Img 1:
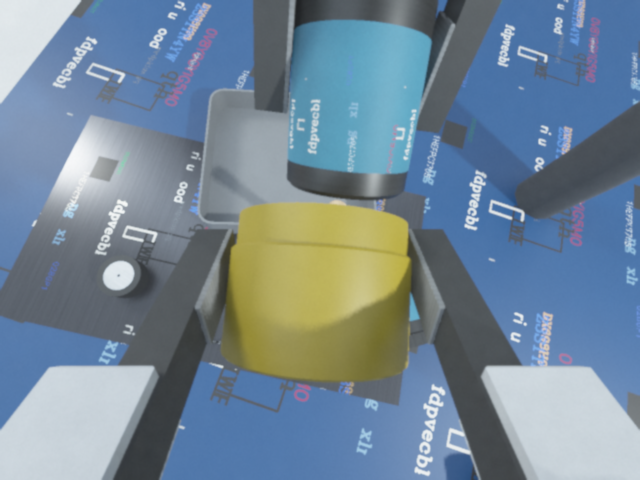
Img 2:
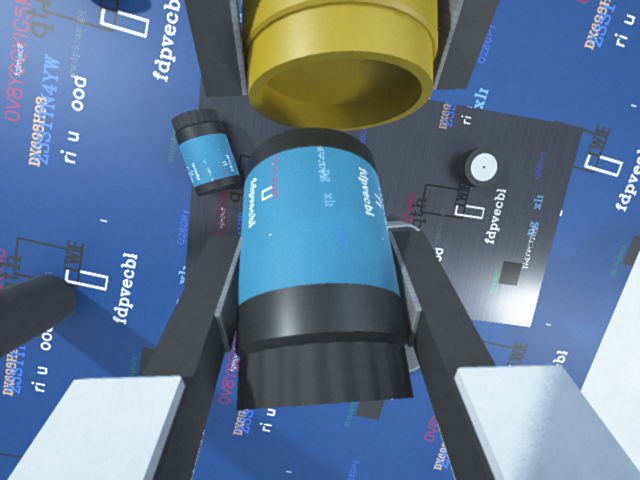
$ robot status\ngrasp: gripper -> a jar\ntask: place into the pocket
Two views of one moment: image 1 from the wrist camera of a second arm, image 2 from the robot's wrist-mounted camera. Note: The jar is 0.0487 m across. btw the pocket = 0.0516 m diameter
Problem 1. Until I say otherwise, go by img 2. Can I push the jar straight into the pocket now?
Not yet. Swing the jar's rear end 3° left and 28° away from the camera, pivoting on its leading end. Move the jar 10.5 mm right and 17.0 mm towards the camera. Then guide it straight in.
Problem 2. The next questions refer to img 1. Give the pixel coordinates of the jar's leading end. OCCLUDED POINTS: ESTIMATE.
(344, 186)
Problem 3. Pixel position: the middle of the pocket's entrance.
(323, 223)
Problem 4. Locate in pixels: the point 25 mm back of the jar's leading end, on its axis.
(351, 123)
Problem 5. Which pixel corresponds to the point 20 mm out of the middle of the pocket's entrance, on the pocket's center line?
(327, 168)
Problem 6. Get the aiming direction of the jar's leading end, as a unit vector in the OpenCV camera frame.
[-0.08, 0.93, 0.36]
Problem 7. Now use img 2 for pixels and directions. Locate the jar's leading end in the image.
(310, 173)
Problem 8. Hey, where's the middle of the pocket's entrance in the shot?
(339, 102)
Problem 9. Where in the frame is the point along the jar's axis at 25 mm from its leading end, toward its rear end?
(314, 230)
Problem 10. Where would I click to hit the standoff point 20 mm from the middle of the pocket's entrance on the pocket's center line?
(340, 163)
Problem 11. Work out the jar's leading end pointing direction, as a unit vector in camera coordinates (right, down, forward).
[-0.06, -0.89, 0.46]
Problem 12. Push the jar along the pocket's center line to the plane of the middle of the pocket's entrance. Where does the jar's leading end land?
(309, 121)
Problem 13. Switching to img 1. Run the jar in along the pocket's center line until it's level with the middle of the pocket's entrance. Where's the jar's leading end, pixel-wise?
(341, 232)
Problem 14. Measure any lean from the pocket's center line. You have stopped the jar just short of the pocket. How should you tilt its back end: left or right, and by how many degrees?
Left, 2°
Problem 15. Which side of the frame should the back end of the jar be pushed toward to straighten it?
Left
